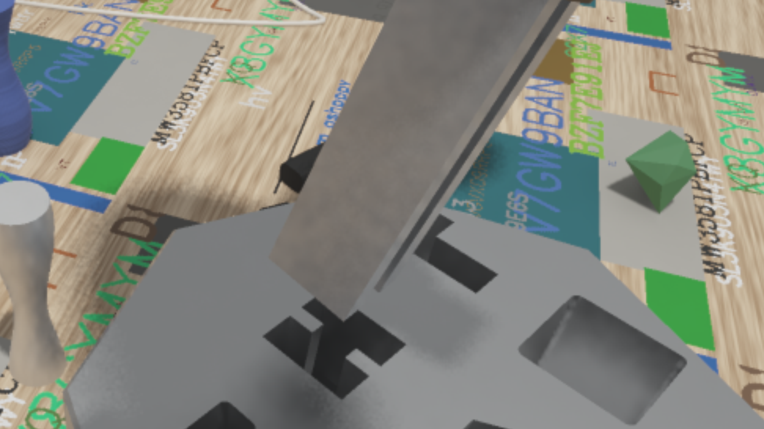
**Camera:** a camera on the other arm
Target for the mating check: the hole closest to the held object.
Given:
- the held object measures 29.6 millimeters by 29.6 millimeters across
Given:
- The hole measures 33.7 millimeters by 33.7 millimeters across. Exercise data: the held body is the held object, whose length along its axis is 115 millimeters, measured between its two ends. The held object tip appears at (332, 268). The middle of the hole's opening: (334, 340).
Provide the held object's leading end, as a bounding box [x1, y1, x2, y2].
[274, 221, 389, 321]

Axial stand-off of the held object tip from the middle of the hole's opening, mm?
31.8 mm

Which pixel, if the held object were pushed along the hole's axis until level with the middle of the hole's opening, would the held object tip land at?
(317, 334)

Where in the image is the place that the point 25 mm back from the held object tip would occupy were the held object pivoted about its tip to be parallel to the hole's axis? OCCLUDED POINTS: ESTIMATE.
(346, 208)

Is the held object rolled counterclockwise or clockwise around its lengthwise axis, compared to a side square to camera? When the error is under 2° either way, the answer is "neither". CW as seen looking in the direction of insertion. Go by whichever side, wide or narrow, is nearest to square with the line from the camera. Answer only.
clockwise

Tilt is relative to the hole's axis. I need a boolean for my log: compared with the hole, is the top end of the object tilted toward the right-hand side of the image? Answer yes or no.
yes

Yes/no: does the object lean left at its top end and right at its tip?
no

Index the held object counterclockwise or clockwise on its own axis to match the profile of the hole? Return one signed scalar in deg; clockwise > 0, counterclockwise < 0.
4

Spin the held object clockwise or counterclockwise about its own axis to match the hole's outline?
clockwise

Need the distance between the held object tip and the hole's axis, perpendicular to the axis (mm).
5.8
